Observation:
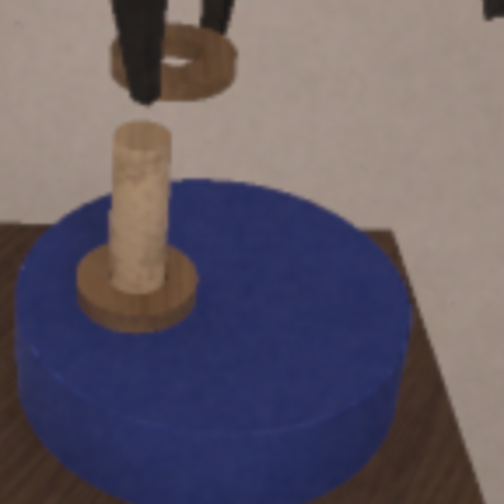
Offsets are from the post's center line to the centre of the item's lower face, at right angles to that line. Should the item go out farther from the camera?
No

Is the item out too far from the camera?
Yes

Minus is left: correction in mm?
-5.5 mm
